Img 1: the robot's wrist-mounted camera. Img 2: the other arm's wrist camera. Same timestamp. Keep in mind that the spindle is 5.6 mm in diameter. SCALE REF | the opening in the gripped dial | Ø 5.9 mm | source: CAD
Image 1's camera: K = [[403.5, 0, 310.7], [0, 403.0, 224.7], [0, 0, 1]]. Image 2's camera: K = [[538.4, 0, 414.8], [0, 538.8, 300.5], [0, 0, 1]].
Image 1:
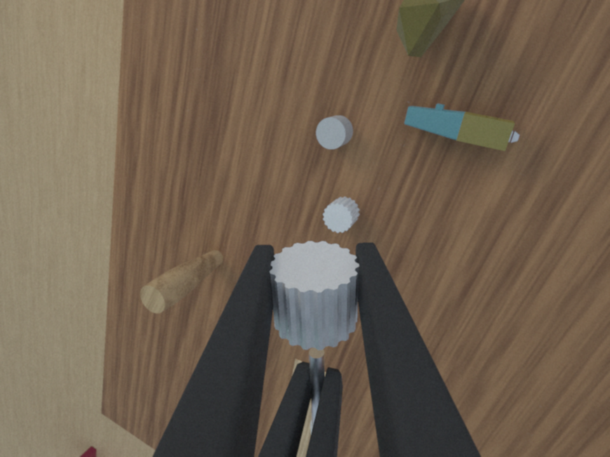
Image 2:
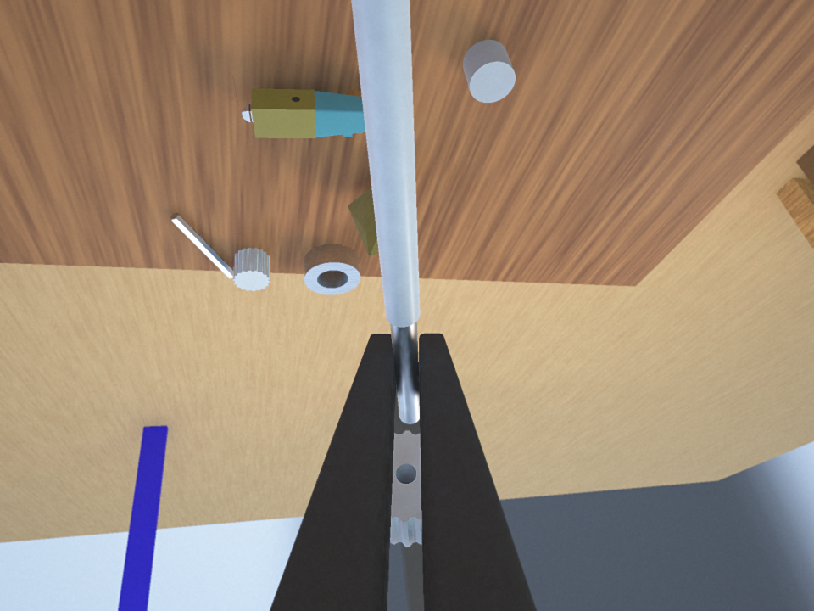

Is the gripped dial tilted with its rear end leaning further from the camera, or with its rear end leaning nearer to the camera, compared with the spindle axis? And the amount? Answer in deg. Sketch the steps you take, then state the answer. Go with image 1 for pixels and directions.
Leading end at (315, 319)
20 mm back along its center line: (314, 268)
If it were straight, that would be at (314, 268)
The difference has a component of 0.0 px nearer to the camera
At about 1.93 px/mm, that's 0.0 / 1.93 = 0.0 mm
Its rear end leans asin(0.0 / 20) = 0° that way
So: 0°
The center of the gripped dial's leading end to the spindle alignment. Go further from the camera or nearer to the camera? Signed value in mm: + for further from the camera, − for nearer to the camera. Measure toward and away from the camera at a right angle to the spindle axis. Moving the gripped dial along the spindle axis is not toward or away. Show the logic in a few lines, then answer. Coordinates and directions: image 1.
Image 1: leading end at (315, 319), spindle at (316, 352)
Image 2: leading end at (406, 473), spindle at (410, 414)
Let g be the gap along the axis, d the offset away from image 1's camera, and s the offset to the right in image 1
s ≈ 0.0 mm
In image 1 it looks 10.3 mm out along the axis: 0.69 g + 0.73 d = 10.3
In image 2 it looks 16.3 mm out along the axis: 0.49 g - 0.82 d - 0.3 s = 16.3
Solving: g = 22.0 mm, d = -6.7 mm
So: 6.7
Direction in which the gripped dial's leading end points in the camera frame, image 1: [0.03, 0.87, 0.49]
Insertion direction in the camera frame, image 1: [0.03, 0.87, 0.49]
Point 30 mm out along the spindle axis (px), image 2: (413, 463)
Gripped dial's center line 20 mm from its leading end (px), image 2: (408, 500)
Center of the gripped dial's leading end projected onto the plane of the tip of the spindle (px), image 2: (402, 437)
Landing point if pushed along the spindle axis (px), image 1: (317, 367)
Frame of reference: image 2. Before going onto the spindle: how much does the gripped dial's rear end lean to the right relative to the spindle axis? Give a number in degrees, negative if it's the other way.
0
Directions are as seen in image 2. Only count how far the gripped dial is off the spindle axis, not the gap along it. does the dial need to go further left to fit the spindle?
no
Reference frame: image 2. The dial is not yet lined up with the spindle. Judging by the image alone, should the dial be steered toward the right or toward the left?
Toward the right
